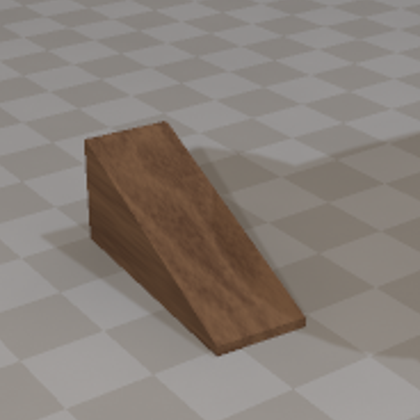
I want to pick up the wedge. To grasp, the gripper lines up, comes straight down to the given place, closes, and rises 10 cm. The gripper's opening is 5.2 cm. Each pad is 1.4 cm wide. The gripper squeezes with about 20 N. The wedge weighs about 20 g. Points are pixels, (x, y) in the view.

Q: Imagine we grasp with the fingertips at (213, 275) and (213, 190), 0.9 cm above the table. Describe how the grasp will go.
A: A finger hits the wedge on the way in.
